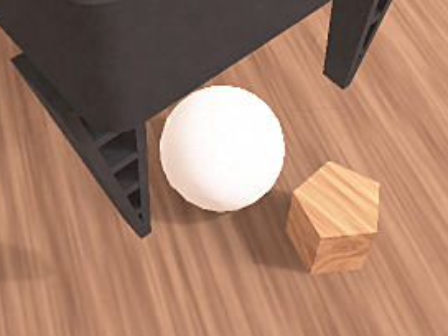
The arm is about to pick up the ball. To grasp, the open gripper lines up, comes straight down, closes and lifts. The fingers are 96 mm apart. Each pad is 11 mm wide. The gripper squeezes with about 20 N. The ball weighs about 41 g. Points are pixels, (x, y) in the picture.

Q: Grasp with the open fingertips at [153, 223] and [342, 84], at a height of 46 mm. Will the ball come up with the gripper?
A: No
